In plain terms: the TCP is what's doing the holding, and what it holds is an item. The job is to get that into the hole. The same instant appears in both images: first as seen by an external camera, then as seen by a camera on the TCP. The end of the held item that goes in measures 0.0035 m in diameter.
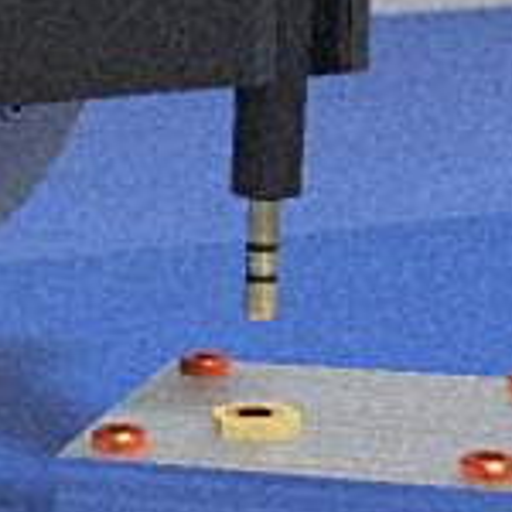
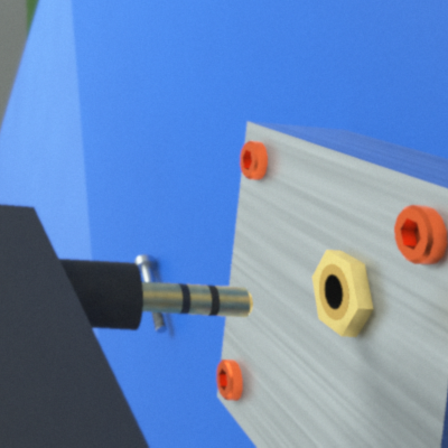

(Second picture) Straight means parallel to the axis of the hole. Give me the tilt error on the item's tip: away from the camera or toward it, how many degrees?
Toward the camera, 2.7°
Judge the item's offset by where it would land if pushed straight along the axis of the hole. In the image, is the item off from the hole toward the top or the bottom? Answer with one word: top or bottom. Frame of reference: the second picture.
bottom
